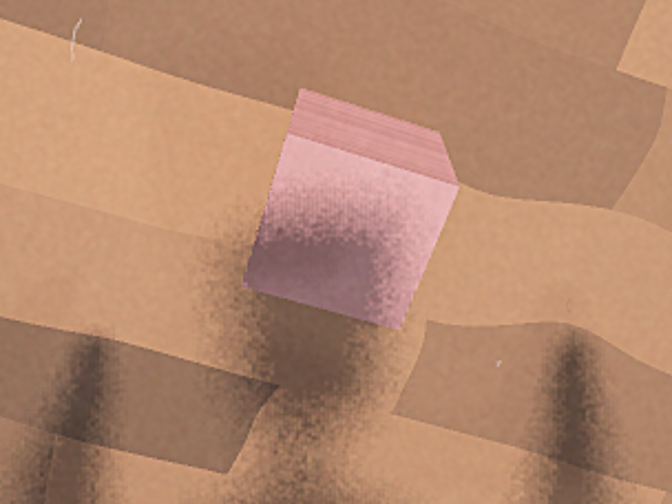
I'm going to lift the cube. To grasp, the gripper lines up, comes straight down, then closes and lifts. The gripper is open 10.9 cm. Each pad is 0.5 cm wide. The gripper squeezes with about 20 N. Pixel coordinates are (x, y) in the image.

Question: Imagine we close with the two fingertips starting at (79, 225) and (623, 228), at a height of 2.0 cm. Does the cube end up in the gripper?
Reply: Yes.
